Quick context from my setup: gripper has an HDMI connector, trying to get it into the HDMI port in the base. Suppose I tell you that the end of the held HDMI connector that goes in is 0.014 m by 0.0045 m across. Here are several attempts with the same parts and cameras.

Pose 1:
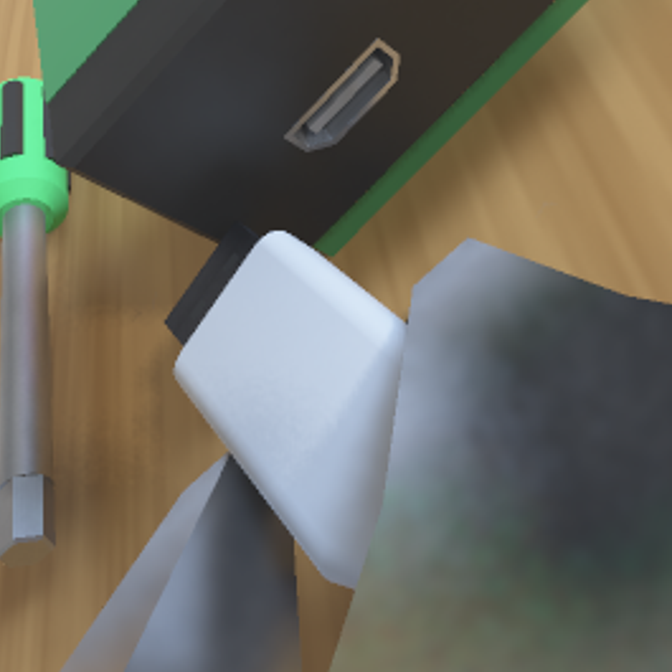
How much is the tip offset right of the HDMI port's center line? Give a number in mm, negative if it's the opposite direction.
-22.3

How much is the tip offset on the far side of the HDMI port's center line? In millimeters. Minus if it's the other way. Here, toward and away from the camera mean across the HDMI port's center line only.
14.2

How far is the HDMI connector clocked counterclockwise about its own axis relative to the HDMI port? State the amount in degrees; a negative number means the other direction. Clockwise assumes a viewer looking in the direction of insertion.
-3.9
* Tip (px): (212, 277)
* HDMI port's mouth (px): (347, 100)
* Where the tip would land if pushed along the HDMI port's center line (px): (208, 263)

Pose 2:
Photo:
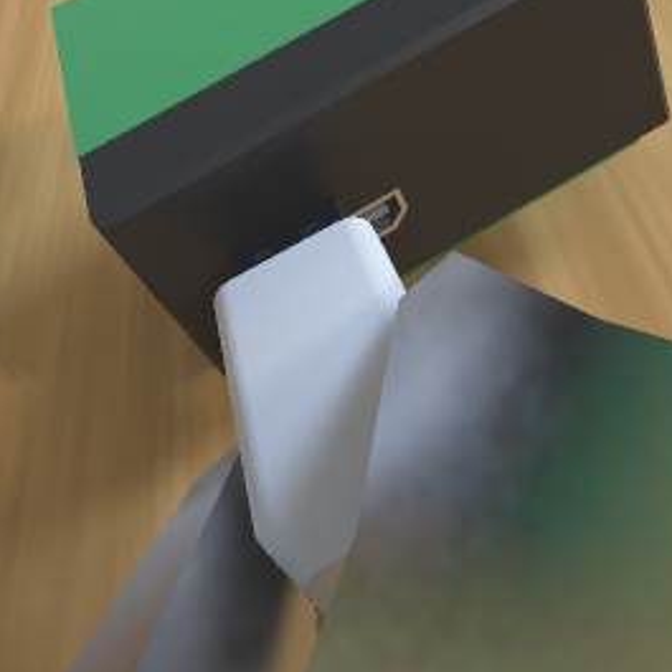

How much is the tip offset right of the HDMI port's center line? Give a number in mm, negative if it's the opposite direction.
-7.1

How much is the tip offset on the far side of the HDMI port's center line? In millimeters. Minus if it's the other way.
-5.7

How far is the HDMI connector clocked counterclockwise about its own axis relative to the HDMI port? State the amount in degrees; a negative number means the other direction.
-0.1
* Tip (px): (287, 235)
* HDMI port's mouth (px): (351, 234)
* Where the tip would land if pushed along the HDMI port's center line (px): (286, 231)

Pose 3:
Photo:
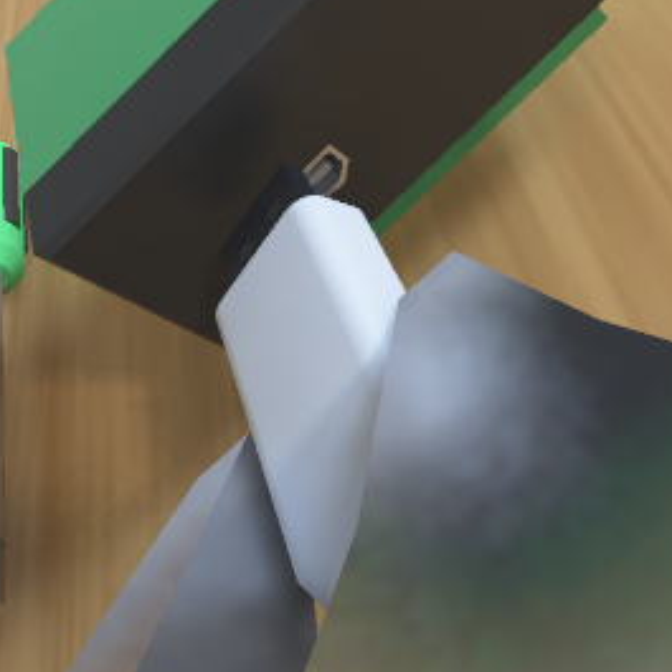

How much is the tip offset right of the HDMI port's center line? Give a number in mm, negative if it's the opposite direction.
-4.4

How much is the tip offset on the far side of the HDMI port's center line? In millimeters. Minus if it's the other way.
-6.1

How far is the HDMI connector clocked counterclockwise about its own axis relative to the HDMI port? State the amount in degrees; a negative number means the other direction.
14.1
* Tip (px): (265, 210)
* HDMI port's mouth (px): (300, 198)
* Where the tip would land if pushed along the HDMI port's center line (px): (252, 182)

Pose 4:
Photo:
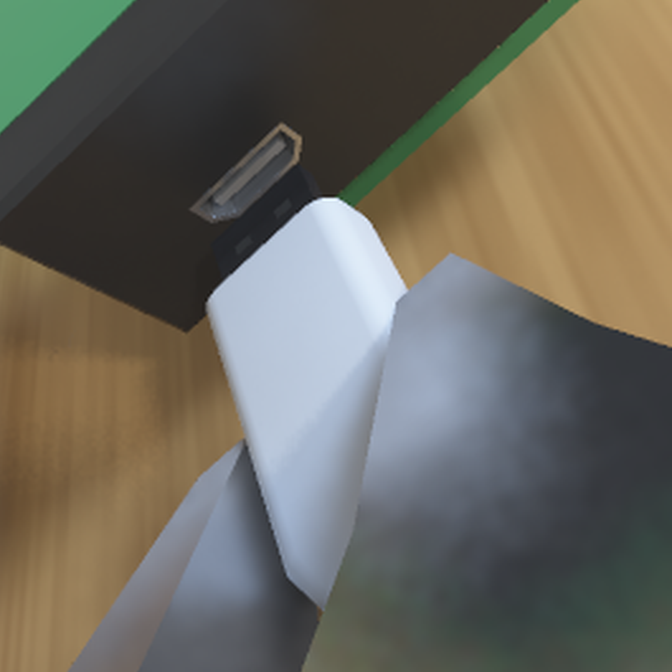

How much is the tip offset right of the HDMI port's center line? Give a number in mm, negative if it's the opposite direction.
0.0

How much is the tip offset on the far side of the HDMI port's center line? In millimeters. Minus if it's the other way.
0.0

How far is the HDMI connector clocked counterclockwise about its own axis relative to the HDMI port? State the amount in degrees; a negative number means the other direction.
0.0
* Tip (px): (265, 210)
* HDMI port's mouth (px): (251, 177)
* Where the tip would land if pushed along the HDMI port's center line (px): (251, 177)

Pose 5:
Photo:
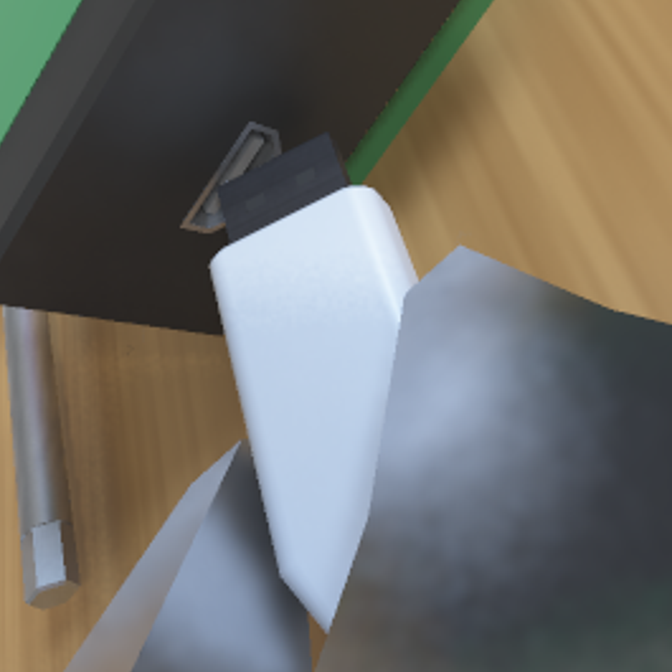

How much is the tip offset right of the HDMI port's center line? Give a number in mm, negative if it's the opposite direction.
5.1

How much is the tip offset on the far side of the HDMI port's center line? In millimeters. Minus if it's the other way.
-1.7

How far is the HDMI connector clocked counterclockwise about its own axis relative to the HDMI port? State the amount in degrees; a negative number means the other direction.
-26.8
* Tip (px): (279, 166)
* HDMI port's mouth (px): (236, 181)
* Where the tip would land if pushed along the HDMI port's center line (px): (271, 151)

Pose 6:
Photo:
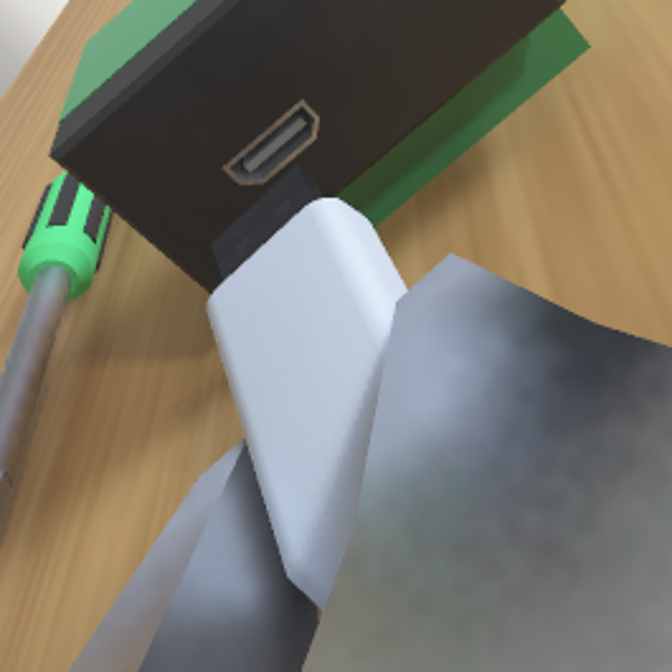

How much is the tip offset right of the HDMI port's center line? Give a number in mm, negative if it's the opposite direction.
-2.7

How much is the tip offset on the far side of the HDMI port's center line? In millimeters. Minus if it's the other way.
-5.2

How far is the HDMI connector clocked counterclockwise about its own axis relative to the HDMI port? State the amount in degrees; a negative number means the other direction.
3.0
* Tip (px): (265, 210)
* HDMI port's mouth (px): (275, 147)
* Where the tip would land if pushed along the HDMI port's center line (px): (251, 119)
